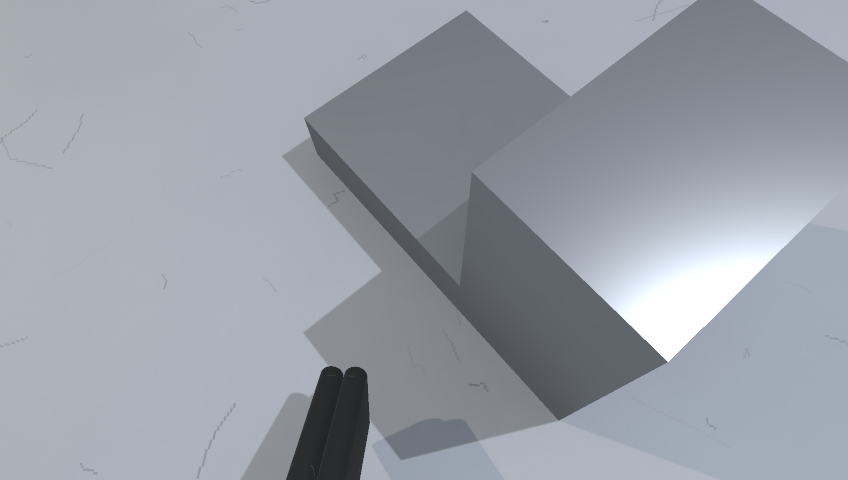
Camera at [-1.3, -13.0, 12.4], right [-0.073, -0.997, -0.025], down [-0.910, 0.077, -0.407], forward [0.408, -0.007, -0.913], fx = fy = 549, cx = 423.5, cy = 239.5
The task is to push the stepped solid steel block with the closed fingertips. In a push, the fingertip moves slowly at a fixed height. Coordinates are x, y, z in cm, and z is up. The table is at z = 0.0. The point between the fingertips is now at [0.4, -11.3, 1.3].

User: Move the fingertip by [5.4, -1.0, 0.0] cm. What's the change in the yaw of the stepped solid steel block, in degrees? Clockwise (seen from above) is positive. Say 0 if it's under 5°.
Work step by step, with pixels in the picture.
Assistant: The push goes from [346, 398] to [385, 161].
In the picture, it goes mostly up.
The center of mass is at [565, 203]. Projected to the push's height, it's at [555, 226].
The push's line passes left of the center of mass.
Pushing up, left of the center of mass, turns it clockwise.
Answer: 12

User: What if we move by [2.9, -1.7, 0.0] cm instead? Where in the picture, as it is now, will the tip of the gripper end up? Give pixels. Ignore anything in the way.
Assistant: [421, 255]

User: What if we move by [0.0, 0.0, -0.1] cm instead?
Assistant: [346, 399]

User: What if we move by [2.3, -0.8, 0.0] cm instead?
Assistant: [382, 286]

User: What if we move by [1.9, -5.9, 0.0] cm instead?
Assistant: [623, 286]
